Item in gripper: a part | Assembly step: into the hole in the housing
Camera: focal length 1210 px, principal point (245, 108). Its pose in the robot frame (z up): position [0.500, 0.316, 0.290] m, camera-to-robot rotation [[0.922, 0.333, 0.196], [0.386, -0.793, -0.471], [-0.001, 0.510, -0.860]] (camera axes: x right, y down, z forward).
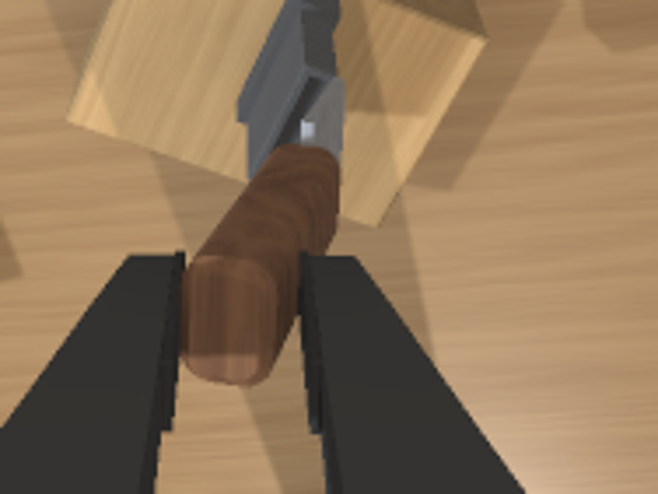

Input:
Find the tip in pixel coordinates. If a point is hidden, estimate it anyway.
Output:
(341, 129)
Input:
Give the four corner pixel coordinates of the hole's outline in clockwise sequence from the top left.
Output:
(309, 75), (327, 81), (274, 182), (257, 176)
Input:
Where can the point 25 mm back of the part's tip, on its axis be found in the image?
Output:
(321, 162)
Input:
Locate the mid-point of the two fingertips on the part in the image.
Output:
(241, 280)
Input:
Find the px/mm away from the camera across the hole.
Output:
3.8
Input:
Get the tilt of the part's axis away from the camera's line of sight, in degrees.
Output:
18
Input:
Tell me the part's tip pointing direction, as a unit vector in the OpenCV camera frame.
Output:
[0.23, -0.24, 0.94]
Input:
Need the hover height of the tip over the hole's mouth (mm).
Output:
3.3
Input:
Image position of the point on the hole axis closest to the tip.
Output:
(292, 138)
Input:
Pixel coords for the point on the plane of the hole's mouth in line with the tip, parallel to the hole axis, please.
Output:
(340, 121)
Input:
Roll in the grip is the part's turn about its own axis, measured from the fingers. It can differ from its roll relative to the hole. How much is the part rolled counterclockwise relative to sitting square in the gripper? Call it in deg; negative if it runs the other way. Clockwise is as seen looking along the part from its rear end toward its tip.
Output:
-2
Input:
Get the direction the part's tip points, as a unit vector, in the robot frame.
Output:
[0.31, -0.16, -0.94]
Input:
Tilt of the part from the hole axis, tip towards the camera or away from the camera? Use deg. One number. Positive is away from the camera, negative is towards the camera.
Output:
17
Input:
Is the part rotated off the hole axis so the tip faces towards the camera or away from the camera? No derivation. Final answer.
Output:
away
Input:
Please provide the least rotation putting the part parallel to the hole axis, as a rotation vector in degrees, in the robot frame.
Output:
[9, 18, 0]
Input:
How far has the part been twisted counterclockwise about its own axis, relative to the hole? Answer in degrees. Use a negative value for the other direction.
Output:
22
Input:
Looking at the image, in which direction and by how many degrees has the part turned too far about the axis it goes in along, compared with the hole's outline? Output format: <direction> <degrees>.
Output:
counterclockwise 22
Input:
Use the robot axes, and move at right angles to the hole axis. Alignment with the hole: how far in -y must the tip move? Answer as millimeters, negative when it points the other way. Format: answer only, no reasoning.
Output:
6.3
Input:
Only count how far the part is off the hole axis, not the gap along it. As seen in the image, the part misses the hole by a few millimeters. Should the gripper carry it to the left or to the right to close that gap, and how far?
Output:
To the left, 10.8 mm
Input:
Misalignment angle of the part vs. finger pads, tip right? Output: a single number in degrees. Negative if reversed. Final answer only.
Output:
13
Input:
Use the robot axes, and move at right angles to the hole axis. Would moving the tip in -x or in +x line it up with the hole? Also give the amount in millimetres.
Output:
8.9 mm -x
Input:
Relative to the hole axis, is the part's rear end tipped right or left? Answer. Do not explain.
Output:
left
